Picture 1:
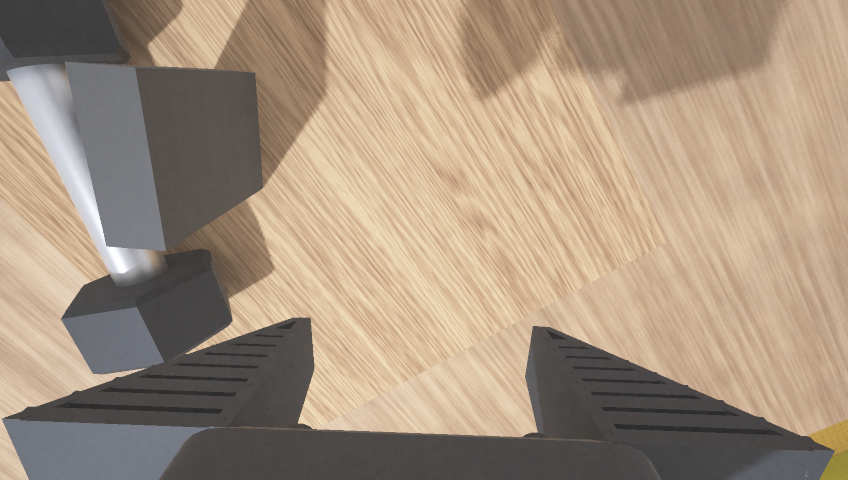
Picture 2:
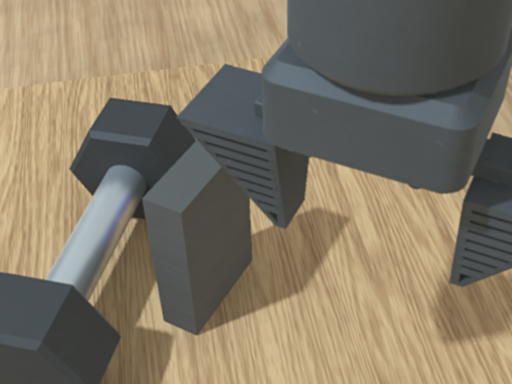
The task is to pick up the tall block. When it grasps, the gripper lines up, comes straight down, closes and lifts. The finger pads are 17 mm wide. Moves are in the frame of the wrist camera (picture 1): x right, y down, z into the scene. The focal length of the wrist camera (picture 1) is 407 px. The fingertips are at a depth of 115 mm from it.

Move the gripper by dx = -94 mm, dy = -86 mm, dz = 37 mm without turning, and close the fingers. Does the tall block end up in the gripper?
Yes
